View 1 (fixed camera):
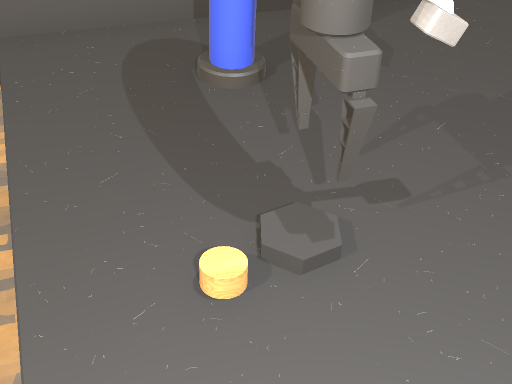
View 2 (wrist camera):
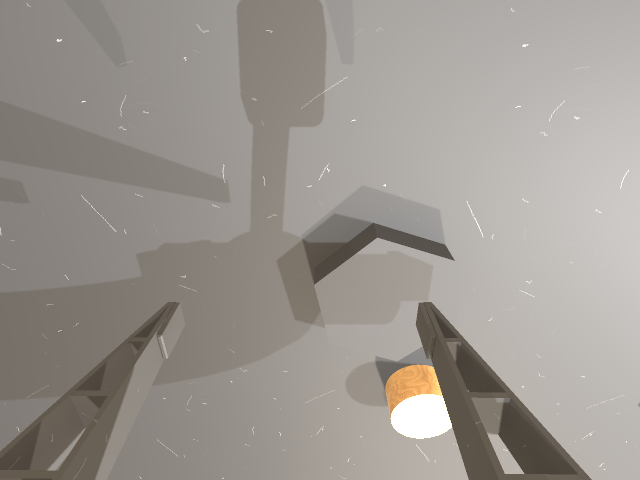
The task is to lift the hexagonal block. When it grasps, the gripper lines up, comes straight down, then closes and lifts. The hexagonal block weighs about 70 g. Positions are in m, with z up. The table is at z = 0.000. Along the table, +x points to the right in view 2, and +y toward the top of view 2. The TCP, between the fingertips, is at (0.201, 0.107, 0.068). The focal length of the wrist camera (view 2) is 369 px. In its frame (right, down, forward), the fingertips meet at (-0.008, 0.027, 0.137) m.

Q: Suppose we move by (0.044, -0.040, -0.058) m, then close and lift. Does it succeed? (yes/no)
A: yes
